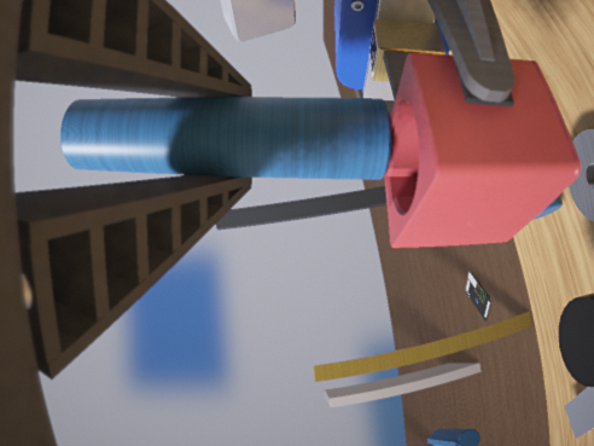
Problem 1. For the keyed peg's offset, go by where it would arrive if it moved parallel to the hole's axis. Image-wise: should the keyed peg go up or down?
Down
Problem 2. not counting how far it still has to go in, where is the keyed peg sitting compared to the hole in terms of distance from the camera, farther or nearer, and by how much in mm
farther, 19 mm
